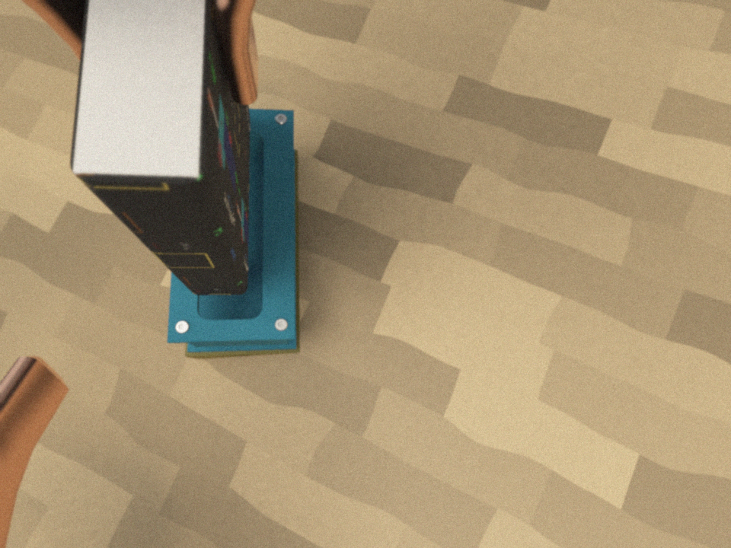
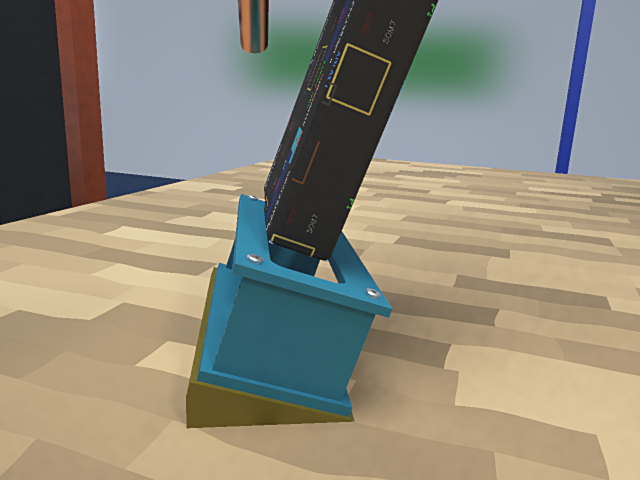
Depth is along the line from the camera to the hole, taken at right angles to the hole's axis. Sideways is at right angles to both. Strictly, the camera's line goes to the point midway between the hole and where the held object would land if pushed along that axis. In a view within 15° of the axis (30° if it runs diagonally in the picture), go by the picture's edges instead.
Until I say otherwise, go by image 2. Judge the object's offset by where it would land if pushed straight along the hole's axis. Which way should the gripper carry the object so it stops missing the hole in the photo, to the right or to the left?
It should carry it to the right.
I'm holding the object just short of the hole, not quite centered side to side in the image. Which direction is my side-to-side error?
Leftward.
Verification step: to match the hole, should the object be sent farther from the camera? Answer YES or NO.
NO
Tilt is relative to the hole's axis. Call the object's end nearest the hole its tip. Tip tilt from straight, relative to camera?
2° away from the camera.
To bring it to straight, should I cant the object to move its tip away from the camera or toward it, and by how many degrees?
Tip toward the camera, 2°
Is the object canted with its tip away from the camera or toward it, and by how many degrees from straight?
Tip away from the camera, 2°
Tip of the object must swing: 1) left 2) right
2
